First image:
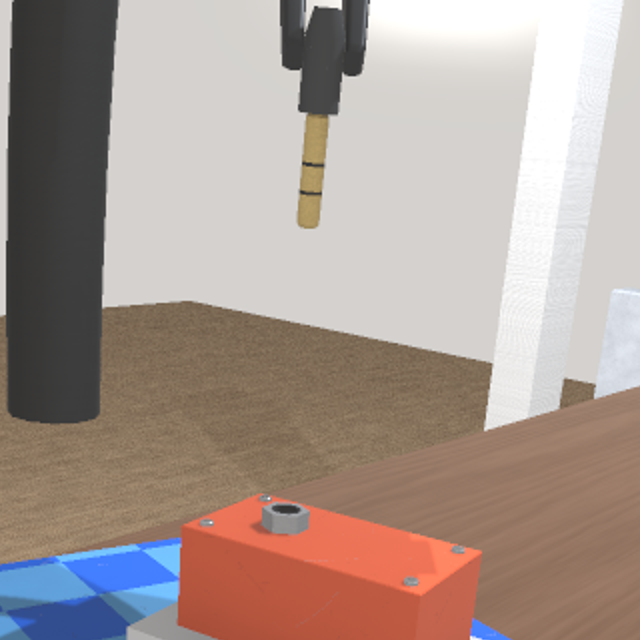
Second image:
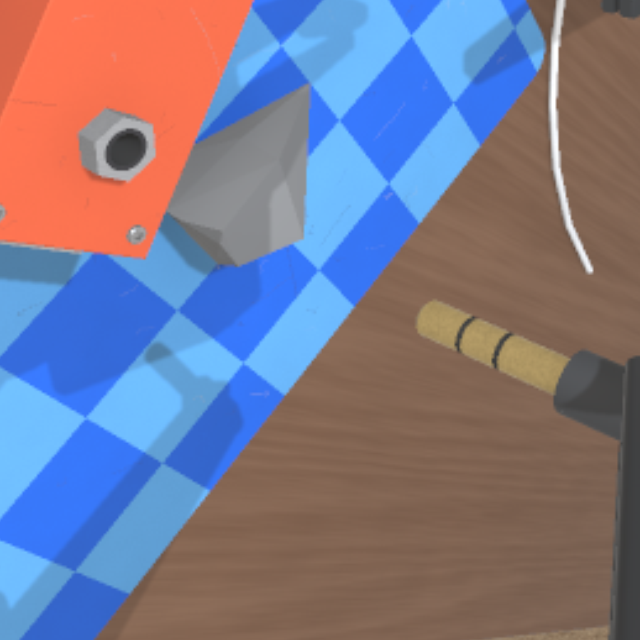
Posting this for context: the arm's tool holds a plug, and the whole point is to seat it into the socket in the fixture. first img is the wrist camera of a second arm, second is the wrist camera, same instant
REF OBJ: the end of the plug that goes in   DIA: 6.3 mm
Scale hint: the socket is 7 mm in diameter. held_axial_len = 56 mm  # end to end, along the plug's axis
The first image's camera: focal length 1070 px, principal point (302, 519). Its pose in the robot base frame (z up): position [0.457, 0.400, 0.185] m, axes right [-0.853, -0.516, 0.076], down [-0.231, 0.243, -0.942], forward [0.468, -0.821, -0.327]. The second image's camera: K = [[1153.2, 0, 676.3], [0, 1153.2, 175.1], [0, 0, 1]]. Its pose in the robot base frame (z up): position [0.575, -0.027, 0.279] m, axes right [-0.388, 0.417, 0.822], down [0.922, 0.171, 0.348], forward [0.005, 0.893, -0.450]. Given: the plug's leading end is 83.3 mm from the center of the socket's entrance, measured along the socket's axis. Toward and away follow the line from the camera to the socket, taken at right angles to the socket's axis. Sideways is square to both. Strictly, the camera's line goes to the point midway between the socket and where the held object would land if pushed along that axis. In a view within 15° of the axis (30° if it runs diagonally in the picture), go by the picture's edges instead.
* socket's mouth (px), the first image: (286, 509)
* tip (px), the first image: (307, 227)
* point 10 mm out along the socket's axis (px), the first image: (288, 477)
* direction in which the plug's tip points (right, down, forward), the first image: [-0.09, 0.91, 0.41]
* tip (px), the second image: (424, 315)
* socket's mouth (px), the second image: (126, 149)
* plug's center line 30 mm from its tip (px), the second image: (572, 381)
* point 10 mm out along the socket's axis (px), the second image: (156, 166)
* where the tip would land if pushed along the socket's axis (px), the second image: (126, 149)
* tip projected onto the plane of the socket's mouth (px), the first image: (286, 509)

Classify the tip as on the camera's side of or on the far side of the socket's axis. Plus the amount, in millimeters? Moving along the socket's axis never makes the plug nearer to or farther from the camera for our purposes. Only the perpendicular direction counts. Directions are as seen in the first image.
camera's side, 0.1 mm

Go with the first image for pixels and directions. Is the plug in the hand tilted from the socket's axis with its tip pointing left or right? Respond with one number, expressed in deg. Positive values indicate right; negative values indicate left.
-1

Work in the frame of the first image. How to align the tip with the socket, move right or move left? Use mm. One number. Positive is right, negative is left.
0.0

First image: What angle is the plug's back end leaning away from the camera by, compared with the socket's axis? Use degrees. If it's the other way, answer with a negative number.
-5

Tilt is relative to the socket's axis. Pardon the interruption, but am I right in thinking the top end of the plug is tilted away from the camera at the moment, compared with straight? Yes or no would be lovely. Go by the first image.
No

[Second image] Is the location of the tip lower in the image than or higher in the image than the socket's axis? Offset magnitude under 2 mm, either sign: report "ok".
ok
